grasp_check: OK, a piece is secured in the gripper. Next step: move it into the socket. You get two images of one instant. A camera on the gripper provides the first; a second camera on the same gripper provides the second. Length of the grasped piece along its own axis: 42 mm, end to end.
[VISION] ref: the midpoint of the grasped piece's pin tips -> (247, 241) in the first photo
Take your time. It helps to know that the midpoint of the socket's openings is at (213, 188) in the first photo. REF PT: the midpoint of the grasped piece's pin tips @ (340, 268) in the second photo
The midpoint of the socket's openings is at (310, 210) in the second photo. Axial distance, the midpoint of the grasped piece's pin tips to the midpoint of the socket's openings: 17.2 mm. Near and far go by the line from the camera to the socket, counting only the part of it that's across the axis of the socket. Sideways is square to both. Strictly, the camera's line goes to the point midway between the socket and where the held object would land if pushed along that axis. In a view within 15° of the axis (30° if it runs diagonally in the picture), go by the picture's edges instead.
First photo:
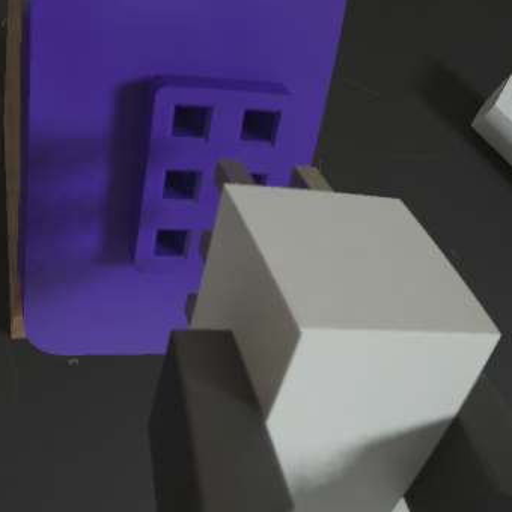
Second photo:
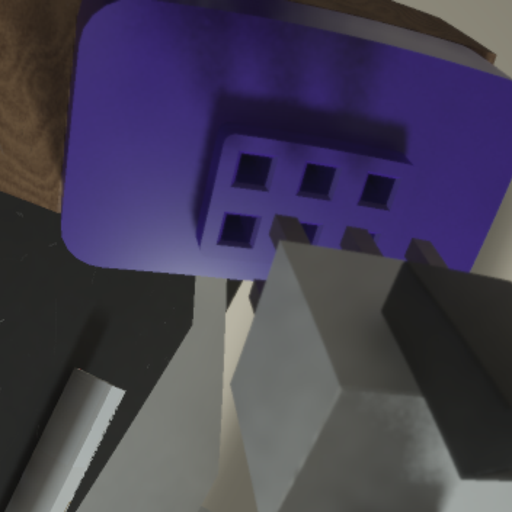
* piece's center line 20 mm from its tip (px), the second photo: (381, 350)
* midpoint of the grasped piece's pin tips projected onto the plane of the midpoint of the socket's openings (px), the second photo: (312, 213)
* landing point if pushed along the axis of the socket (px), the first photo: (217, 185)

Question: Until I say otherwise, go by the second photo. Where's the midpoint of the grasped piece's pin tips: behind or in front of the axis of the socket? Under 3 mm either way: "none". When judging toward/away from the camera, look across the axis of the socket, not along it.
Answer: none

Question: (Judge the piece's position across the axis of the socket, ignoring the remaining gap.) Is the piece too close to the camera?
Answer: No.
